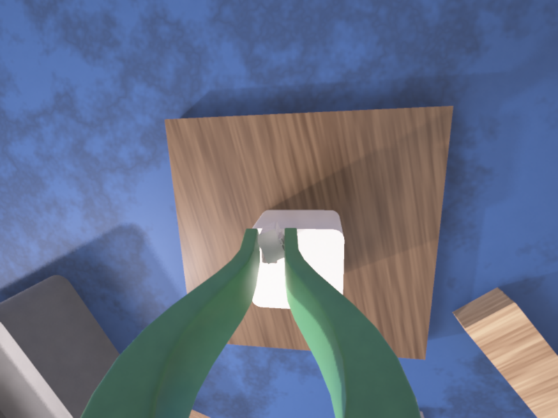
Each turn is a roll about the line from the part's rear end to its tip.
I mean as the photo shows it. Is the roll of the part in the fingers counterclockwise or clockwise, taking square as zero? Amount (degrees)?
Counterclockwise, 23°
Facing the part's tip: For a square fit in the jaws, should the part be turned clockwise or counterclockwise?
Counterclockwise
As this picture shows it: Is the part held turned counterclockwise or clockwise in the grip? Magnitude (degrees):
Counterclockwise, 23°
